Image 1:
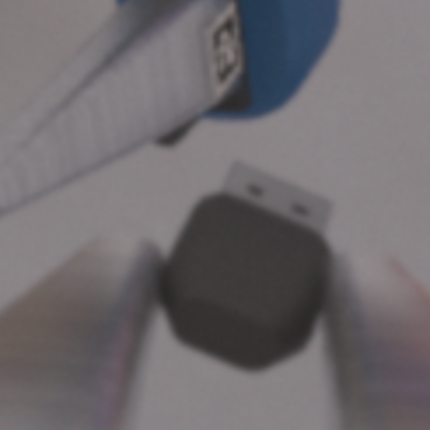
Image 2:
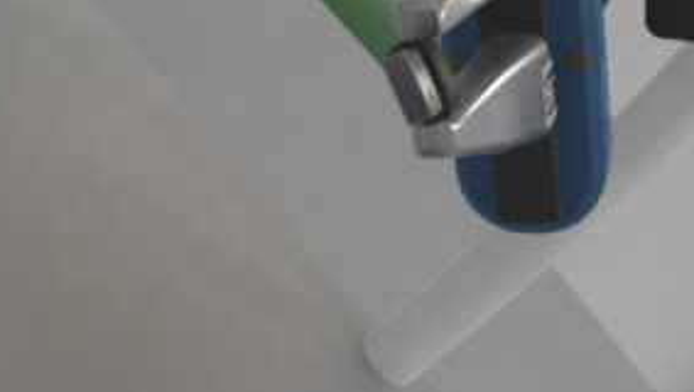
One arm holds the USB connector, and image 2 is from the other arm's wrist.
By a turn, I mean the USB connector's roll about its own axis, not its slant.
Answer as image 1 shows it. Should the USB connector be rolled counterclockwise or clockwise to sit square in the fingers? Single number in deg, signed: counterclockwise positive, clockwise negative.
18
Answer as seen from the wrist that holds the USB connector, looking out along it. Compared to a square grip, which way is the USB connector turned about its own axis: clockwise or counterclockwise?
Clockwise
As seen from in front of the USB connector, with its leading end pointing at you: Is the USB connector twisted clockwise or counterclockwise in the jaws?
Counterclockwise
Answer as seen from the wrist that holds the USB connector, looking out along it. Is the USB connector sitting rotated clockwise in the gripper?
Yes
